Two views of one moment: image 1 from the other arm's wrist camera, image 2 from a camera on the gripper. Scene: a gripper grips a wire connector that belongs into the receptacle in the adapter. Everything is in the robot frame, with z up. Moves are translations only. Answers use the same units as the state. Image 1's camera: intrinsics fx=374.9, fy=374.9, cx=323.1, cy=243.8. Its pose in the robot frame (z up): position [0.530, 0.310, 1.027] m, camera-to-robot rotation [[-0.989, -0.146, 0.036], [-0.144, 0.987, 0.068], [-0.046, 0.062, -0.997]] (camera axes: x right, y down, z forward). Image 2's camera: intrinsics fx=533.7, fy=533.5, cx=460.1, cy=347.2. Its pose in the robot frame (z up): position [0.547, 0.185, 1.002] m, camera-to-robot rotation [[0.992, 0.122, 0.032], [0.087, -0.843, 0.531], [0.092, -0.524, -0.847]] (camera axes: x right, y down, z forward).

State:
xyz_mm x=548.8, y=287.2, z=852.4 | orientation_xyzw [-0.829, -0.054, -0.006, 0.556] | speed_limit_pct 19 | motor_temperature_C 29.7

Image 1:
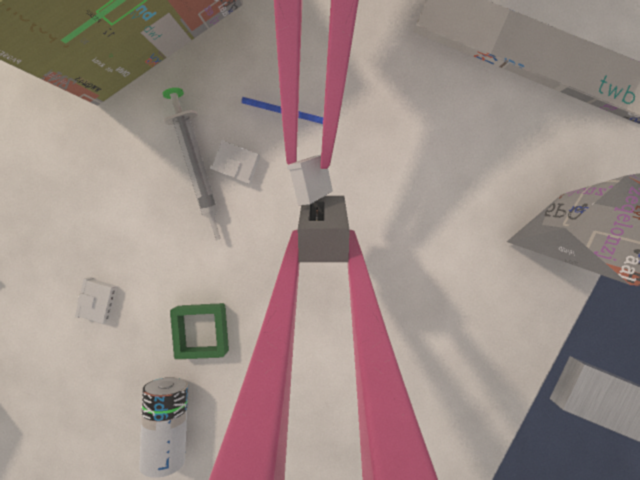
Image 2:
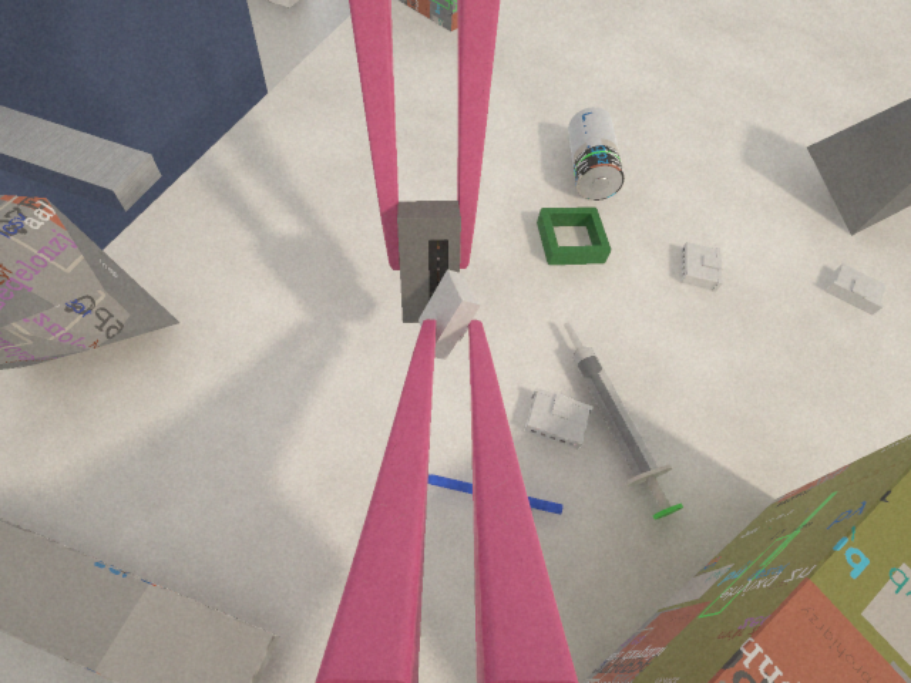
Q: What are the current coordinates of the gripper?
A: x=548.8, y=287.2, z=852.4
